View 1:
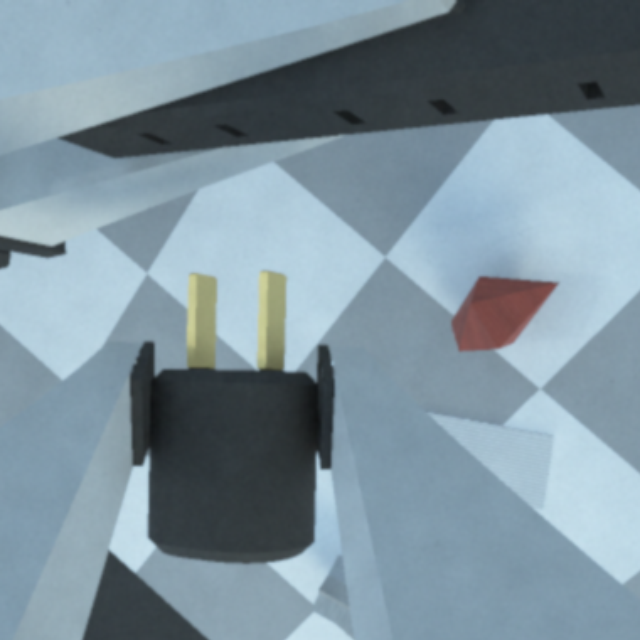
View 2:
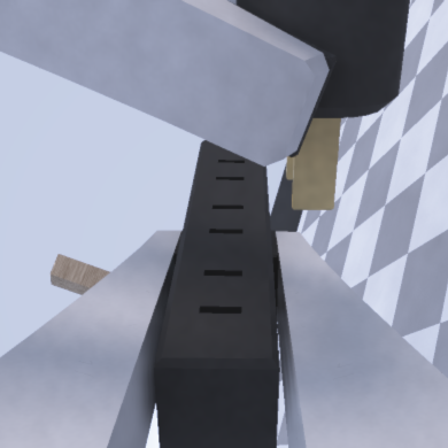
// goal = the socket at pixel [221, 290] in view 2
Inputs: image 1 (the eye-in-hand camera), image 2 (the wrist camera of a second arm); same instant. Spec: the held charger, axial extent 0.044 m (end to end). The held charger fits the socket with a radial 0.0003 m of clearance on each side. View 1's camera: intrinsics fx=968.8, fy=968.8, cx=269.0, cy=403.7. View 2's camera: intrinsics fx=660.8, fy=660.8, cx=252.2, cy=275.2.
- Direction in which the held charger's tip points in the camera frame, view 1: [0.02, -1.00, -0.03]
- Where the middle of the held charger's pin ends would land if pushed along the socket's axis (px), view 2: (302, 291)
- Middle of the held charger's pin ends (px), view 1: (237, 273)
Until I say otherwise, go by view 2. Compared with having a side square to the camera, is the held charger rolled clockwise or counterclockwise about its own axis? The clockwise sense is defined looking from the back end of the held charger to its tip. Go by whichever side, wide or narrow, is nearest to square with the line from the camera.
Counterclockwise
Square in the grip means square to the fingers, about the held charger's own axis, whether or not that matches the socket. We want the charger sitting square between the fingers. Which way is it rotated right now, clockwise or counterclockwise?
Right now it's rotated counterclockwise, by 29°.
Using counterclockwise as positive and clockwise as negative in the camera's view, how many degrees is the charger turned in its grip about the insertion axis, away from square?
+29°
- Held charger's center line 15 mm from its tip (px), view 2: (314, 99)
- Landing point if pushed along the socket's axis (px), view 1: (240, 156)
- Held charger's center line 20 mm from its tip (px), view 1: (234, 400)
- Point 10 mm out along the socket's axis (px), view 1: (191, 205)
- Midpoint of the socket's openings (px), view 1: (193, 135)
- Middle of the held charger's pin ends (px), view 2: (308, 193)
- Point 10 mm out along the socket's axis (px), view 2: (221, 238)
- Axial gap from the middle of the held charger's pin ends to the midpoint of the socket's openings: 18 mm
